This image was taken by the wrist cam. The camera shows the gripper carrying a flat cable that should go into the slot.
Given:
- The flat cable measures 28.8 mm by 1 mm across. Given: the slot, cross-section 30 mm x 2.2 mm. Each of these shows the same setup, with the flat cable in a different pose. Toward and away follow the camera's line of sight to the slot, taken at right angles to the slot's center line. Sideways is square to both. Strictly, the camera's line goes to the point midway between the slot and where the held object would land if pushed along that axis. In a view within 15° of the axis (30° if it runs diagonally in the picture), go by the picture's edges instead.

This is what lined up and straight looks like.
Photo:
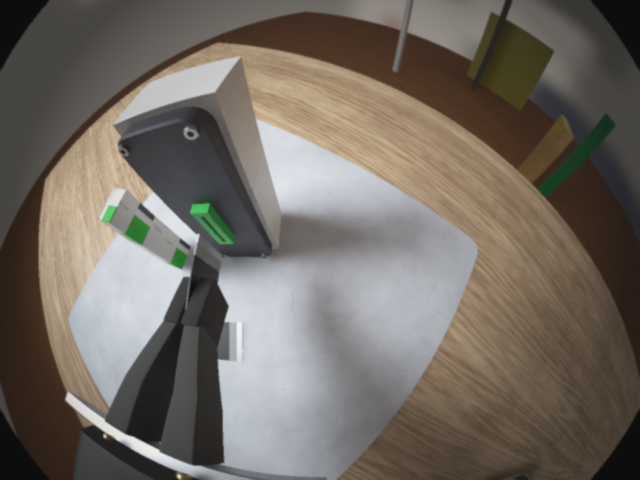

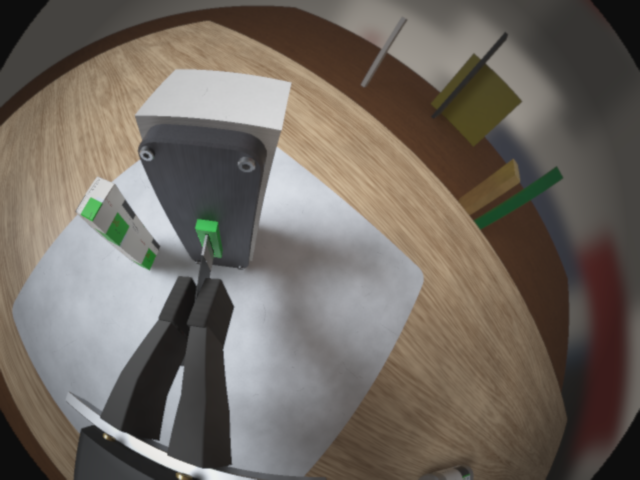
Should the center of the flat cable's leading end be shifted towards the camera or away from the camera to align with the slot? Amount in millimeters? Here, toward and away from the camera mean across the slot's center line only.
0 mm
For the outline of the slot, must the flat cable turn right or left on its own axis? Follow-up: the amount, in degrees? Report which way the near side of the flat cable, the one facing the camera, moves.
0°
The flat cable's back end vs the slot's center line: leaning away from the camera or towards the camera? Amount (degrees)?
0°
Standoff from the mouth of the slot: 0 mm

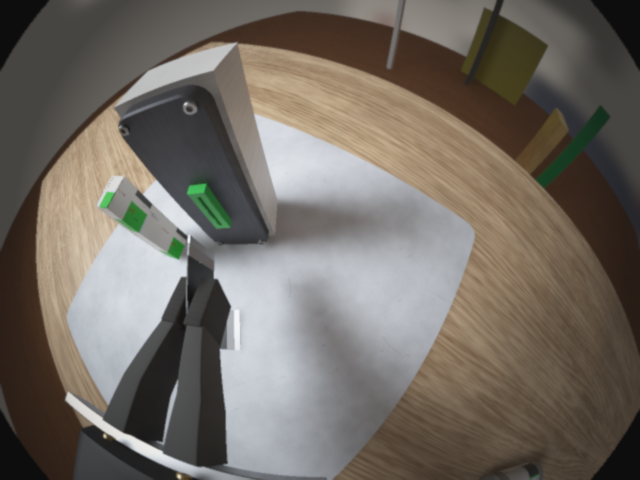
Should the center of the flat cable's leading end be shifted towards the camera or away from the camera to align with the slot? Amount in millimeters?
Towards, 5 mm
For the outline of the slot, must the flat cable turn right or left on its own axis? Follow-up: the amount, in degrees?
0°
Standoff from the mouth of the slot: 18 mm
